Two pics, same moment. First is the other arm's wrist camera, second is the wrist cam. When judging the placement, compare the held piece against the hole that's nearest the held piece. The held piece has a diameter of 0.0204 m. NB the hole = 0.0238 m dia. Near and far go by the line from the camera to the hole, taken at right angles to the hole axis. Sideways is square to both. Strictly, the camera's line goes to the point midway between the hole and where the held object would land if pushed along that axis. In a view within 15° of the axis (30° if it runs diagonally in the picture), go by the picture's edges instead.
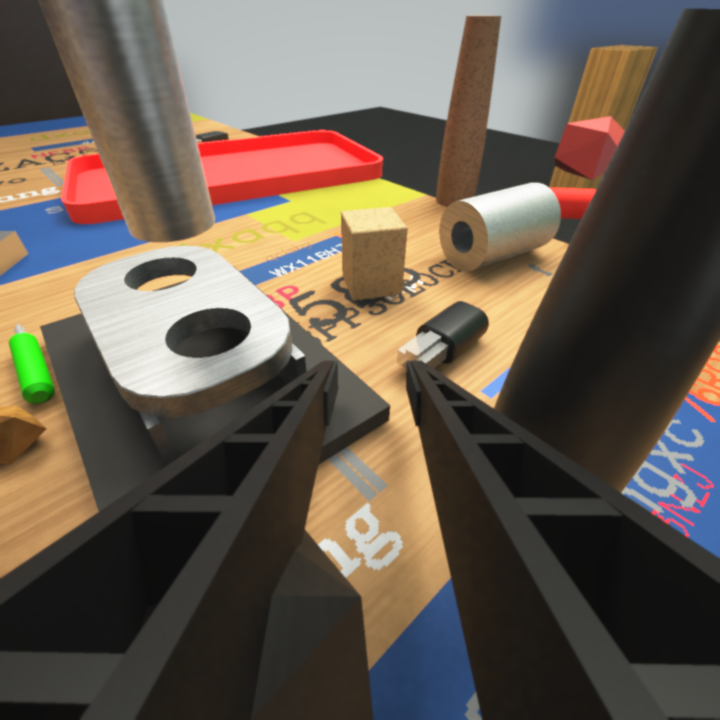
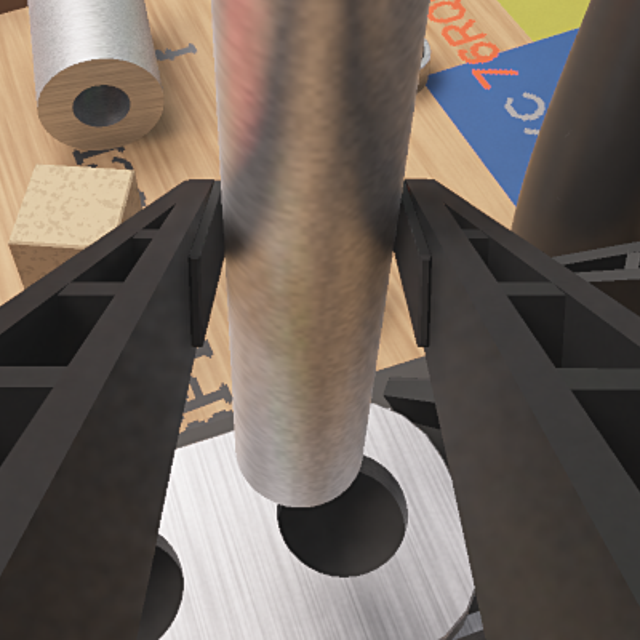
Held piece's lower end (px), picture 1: [173, 223]
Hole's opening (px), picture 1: [209, 330]
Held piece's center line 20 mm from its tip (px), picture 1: [145, 135]
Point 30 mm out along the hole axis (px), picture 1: [178, 230]
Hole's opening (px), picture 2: [342, 511]
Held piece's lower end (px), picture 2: [299, 445]
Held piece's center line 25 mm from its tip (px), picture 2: [303, 363]
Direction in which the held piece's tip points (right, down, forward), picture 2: [-0.01, 0.66, 0.75]
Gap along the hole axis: 28.8 mm
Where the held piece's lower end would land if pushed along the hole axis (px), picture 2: [300, 520]
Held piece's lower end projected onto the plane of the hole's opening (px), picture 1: [202, 317]
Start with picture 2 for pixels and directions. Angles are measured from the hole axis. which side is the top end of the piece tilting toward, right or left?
right
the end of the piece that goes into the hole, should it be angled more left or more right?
right
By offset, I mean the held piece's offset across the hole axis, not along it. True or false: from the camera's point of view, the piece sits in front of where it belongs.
True
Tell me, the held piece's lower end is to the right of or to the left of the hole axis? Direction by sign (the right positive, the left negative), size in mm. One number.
-7.5
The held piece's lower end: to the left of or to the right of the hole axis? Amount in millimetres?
7.5 mm left
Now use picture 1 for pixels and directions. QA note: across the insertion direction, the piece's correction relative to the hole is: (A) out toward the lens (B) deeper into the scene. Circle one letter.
A
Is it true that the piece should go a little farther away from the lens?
No
